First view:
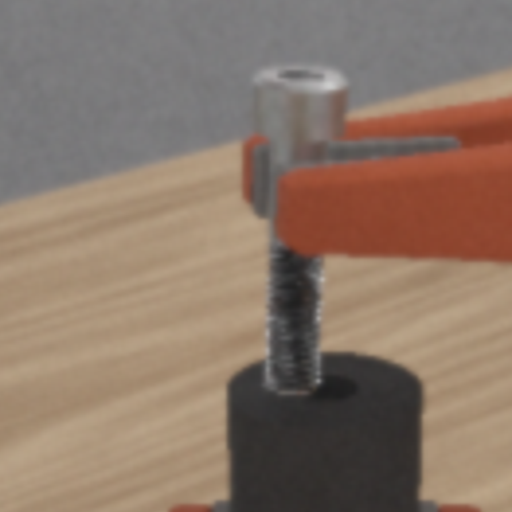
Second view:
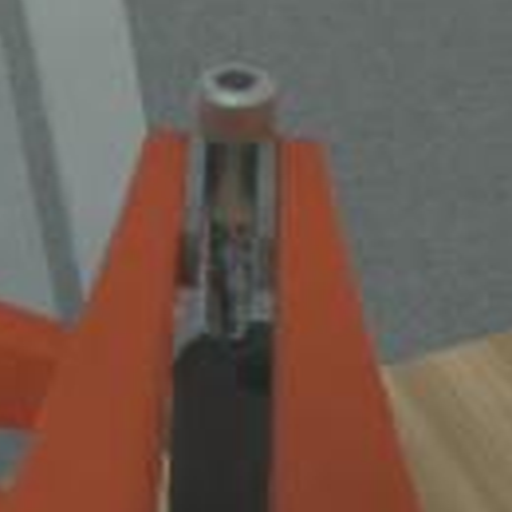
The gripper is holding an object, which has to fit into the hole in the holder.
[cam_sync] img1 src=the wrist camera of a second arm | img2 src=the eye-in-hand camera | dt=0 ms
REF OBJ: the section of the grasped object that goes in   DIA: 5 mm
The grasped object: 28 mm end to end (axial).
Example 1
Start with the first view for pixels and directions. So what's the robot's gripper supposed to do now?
Shift the object 3.0 mm to the right and 5.3 mm further from the camera. Then slide it straight in.
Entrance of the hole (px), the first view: [324, 387]
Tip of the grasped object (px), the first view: [291, 386]
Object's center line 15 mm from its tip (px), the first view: [296, 223]
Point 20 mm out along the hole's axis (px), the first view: [324, 177]
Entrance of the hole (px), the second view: [264, 373]
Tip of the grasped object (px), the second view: [223, 326]
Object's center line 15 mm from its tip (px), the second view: [230, 197]
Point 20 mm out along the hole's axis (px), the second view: [274, 194]
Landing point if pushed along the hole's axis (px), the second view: [222, 346]
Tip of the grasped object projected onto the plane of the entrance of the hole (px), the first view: [292, 411]
